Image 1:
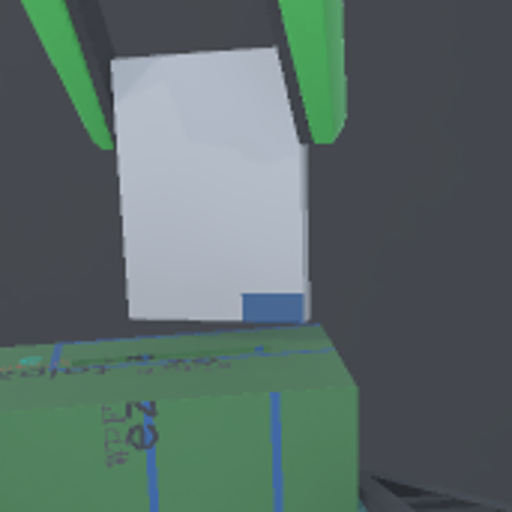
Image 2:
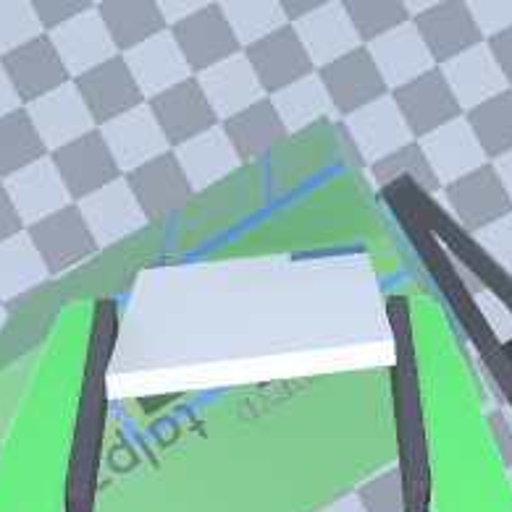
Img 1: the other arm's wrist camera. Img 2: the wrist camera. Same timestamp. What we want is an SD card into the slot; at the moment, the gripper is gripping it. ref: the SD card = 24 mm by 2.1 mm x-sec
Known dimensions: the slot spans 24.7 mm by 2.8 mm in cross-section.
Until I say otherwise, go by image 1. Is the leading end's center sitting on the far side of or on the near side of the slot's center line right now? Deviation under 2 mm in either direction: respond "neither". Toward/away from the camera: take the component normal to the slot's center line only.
far side
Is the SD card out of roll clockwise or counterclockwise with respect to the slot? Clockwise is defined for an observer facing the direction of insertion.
clockwise
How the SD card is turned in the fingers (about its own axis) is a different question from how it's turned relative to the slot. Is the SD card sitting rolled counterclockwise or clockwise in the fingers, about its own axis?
counterclockwise
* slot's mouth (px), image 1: (170, 355)
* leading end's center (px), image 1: (217, 320)
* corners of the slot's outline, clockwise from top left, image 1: (72, 360), (269, 345), (271, 350), (71, 365)
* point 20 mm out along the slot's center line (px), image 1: (160, 189)
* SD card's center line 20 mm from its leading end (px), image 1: (209, 157)
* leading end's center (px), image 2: (253, 265)
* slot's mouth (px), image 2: (238, 344)
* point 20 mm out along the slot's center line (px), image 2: (235, 415)
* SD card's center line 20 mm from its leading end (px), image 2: (252, 325)
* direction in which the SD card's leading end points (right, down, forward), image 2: [-0.10, -0.04, 0.99]
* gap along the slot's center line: 2 mm
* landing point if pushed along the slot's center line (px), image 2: (253, 259)
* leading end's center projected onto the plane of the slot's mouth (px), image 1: (218, 339)
